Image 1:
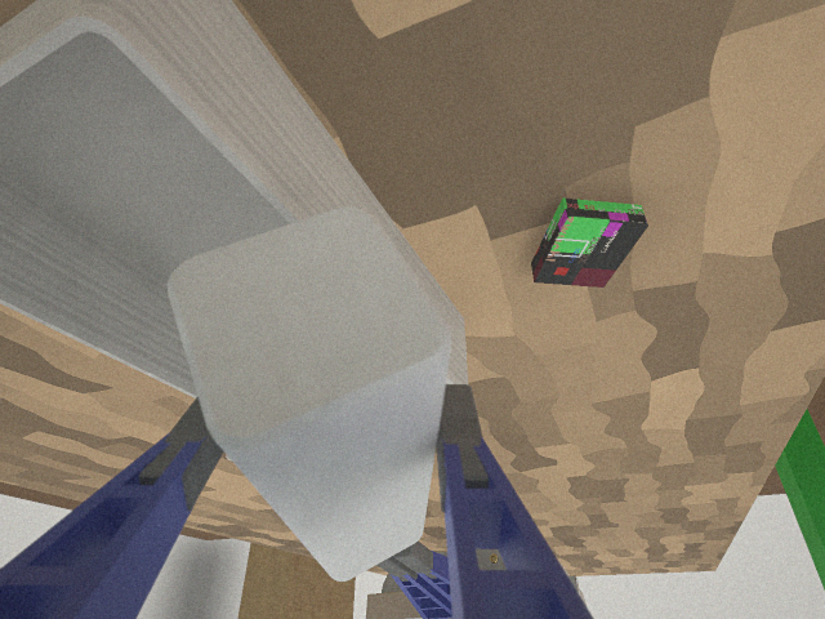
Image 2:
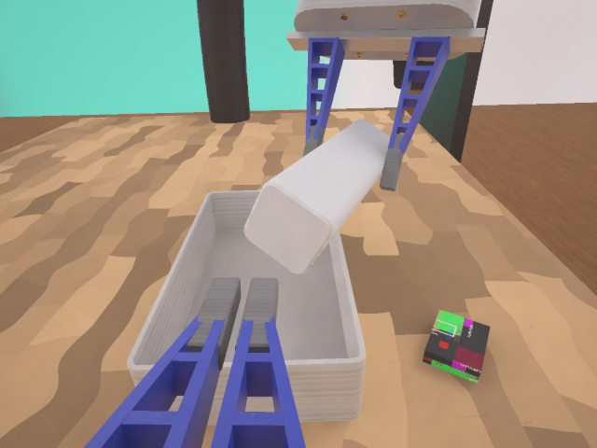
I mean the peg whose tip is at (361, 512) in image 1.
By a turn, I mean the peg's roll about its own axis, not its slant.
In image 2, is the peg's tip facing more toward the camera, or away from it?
Toward

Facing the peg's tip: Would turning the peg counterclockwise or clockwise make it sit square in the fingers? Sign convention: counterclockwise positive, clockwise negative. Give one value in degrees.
27.6
